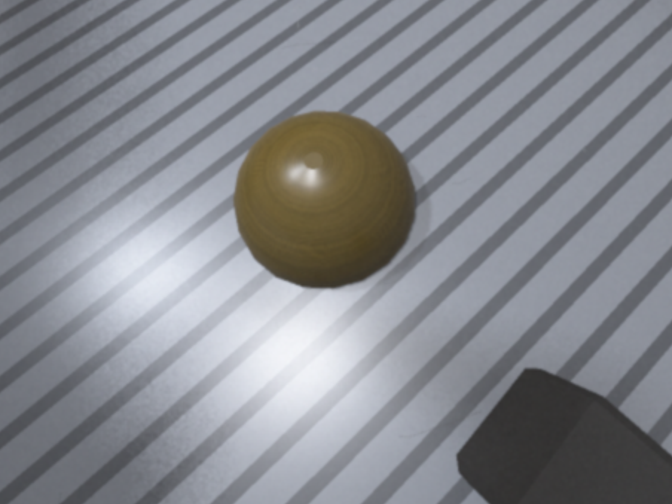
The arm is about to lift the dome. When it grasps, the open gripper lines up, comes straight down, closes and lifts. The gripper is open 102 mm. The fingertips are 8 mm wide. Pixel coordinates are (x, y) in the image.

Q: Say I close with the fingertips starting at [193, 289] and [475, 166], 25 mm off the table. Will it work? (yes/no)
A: no
